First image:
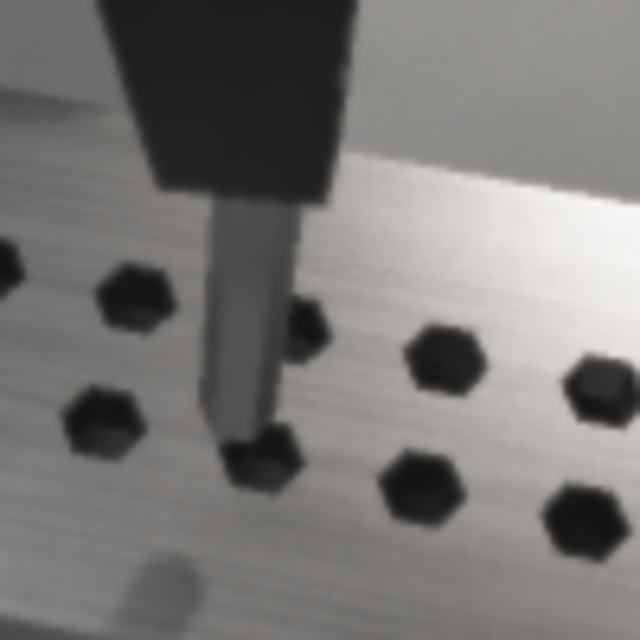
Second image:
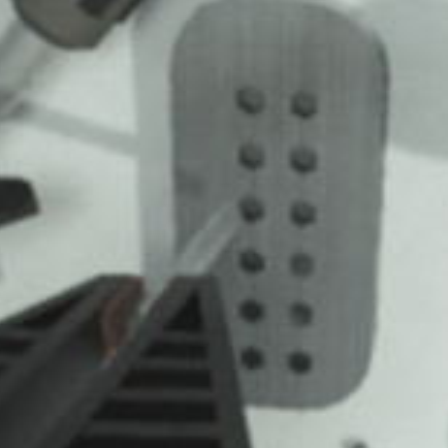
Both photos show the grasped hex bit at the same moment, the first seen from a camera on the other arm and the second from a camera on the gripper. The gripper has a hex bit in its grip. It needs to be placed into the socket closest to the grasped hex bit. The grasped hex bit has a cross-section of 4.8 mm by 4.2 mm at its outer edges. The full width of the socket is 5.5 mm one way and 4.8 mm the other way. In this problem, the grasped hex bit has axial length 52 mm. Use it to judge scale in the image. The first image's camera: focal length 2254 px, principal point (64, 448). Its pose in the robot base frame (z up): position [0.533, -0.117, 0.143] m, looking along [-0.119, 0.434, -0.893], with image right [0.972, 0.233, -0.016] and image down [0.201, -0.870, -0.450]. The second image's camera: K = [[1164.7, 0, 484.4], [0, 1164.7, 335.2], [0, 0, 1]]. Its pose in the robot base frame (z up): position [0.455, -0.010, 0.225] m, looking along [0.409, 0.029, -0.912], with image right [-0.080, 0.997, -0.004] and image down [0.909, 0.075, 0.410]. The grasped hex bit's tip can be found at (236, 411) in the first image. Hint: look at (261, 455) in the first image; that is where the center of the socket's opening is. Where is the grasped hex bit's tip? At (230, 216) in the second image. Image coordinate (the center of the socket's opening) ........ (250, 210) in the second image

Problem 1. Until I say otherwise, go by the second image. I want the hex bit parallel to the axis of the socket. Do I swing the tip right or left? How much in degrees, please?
3° left
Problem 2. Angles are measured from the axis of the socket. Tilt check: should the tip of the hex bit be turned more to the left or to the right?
left
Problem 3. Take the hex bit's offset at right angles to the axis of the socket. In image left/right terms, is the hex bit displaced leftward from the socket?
Yes
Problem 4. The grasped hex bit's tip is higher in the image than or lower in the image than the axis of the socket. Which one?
higher
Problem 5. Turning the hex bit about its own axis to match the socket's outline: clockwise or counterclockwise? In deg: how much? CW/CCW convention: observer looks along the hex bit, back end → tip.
3° clockwise
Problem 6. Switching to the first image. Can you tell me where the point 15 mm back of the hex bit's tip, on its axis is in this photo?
(248, 297)
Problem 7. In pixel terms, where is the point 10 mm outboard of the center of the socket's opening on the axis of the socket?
(271, 382)
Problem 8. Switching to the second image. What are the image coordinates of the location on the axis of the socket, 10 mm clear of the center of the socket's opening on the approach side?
(240, 227)
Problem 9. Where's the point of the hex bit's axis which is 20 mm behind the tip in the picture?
(200, 252)
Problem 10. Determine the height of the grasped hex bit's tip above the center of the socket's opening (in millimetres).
9.2
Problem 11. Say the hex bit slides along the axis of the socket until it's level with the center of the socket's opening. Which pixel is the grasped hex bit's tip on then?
(240, 201)
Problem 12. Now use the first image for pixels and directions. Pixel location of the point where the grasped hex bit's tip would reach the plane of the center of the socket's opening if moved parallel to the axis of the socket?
(229, 476)
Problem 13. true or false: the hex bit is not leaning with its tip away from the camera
false
